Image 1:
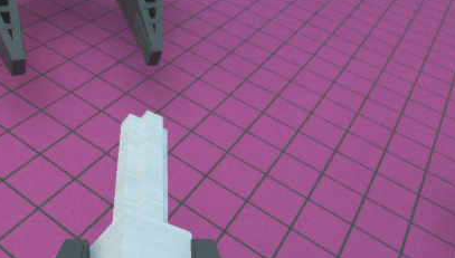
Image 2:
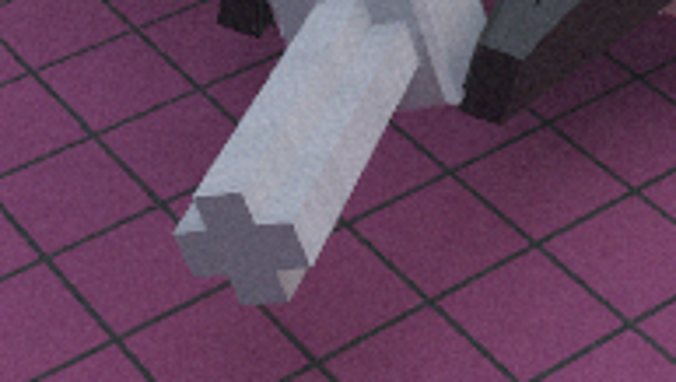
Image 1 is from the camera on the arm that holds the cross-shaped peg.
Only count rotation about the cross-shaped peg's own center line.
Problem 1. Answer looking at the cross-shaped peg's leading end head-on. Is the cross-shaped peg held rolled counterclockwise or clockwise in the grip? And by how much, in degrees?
counterclockwise, 31.4°

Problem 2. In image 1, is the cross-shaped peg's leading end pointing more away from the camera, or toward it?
away
